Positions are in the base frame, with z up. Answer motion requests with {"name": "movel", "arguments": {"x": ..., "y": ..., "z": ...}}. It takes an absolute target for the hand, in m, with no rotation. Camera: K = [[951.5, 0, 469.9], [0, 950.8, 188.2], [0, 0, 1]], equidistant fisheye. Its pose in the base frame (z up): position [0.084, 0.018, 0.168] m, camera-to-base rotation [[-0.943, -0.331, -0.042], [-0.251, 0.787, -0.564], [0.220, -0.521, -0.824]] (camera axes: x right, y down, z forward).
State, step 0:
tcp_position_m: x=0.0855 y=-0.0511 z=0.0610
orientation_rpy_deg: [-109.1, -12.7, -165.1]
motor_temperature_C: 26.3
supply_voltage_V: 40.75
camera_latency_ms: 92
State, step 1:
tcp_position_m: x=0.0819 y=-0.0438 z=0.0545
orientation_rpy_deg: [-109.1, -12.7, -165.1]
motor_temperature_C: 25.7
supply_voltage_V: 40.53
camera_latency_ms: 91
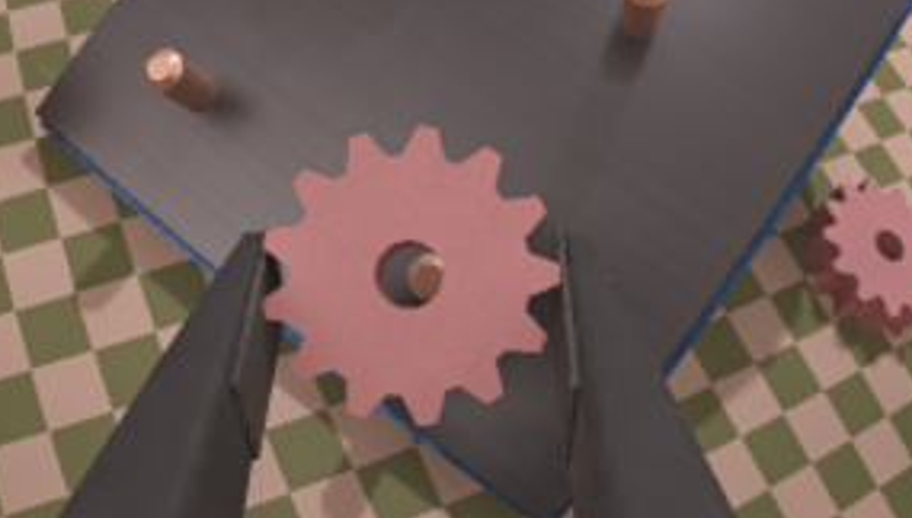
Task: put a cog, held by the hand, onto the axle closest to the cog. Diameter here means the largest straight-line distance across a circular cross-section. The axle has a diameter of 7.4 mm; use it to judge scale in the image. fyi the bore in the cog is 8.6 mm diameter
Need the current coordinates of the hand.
x=0.0819 y=-0.0438 z=0.0545
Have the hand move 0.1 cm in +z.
{"name": "movel", "arguments": {"x": 0.0819, "y": -0.0438, "z": 0.0555}}
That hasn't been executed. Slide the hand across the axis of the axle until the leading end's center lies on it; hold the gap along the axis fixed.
{"name": "movel", "arguments": {"x": 0.0823, "y": -0.0447, "z": 0.0549}}
